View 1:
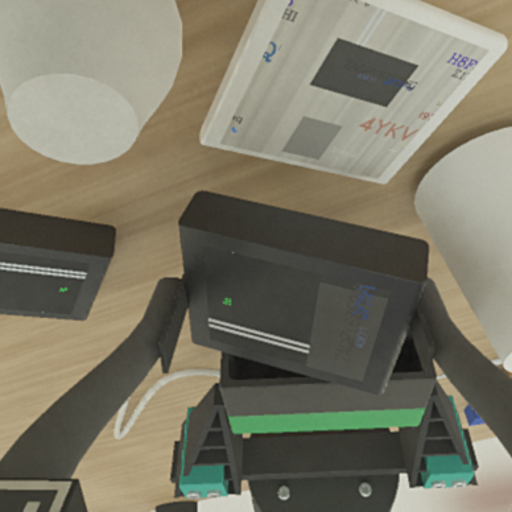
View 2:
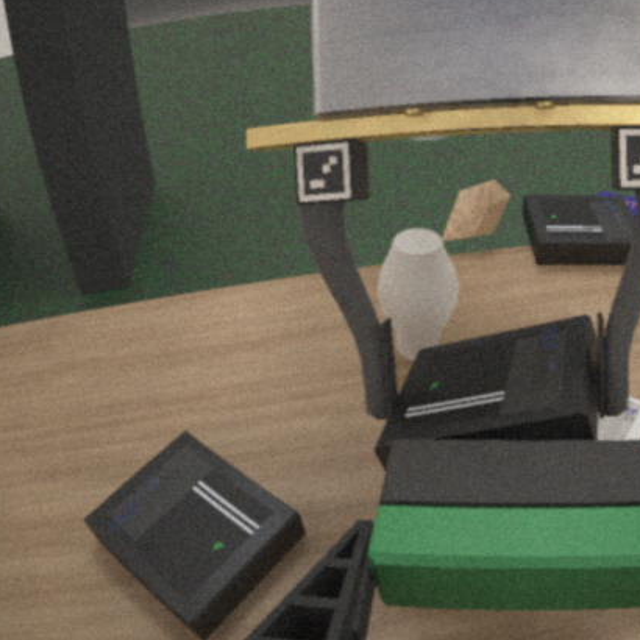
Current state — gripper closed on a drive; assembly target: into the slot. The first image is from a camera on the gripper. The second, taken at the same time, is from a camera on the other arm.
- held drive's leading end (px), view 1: (289, 348)
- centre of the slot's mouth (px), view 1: (325, 352)
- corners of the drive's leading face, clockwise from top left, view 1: (206, 306), (388, 355), (383, 397), (189, 342)
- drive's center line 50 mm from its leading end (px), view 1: (302, 233)
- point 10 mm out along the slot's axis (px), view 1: (325, 336)
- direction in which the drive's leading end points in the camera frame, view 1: [-0.05, 0.75, 0.66]
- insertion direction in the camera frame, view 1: [0.05, 0.71, 0.70]
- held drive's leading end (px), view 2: (481, 451)
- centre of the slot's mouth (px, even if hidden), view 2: (524, 468)
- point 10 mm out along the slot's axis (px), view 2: (524, 441)
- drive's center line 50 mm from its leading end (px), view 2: (506, 351)
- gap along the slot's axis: 5.3 mm
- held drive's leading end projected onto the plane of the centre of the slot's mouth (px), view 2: (480, 465)
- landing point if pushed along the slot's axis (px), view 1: (289, 357)
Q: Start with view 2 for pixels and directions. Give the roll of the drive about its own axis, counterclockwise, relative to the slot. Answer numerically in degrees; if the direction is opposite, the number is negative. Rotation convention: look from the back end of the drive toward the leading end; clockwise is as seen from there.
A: -17
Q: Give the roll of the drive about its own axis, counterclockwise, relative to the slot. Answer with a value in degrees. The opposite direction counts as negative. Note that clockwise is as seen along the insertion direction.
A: -17
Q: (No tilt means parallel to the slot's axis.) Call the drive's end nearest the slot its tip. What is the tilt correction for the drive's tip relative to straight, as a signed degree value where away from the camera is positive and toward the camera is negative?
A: +3°
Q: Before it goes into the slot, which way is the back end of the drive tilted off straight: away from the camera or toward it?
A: The back end is tilted 3° away from the camera.
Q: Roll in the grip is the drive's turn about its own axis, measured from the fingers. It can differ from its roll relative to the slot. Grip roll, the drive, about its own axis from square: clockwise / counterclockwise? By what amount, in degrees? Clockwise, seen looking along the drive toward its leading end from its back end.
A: clockwise, 14°
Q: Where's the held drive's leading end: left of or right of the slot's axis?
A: left
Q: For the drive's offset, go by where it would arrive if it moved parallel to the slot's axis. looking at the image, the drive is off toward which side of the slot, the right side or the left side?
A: the left side
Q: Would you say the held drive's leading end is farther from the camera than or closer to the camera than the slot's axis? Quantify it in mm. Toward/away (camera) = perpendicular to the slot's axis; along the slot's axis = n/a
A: closer, 0.3 mm
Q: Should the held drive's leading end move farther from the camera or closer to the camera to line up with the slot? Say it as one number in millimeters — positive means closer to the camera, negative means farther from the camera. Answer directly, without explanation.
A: -0.3
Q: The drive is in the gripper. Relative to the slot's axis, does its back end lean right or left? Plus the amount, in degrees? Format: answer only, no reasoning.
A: right, 6°
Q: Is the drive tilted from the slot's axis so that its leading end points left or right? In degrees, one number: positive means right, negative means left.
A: -6
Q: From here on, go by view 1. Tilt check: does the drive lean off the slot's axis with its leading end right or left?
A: left
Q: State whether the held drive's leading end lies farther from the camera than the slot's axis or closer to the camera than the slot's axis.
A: closer
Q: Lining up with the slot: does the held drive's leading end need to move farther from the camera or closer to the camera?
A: farther
